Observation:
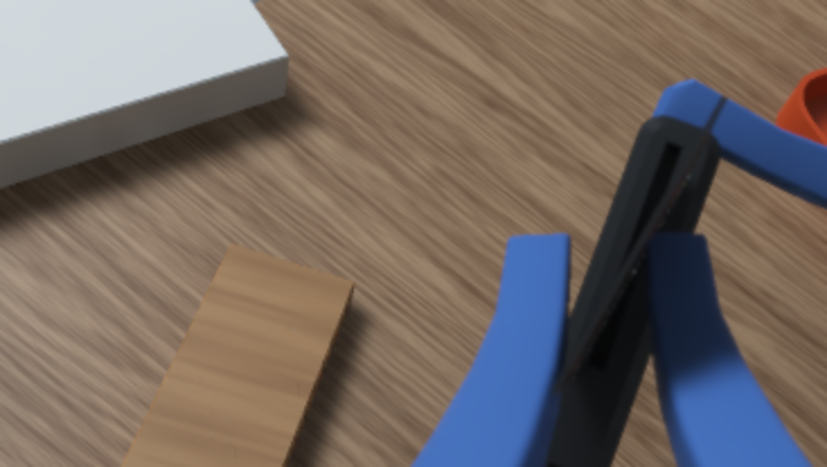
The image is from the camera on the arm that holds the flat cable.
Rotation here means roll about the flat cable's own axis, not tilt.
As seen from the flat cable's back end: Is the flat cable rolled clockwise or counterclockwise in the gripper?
Clockwise
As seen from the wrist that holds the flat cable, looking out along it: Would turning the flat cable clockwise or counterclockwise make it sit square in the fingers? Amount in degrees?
Counterclockwise, 31°
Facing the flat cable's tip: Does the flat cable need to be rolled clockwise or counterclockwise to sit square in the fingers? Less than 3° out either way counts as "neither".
Clockwise
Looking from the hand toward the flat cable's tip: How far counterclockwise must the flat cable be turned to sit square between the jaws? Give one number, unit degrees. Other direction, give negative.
31
